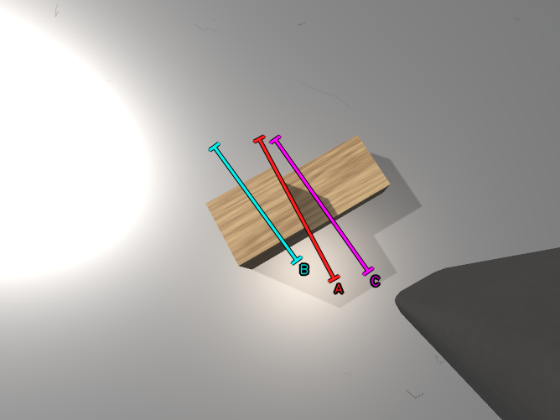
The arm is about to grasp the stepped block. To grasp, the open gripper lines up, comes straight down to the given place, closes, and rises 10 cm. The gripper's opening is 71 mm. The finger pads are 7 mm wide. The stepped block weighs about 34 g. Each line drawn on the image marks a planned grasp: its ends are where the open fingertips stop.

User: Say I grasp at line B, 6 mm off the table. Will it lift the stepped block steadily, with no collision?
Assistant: Yes.
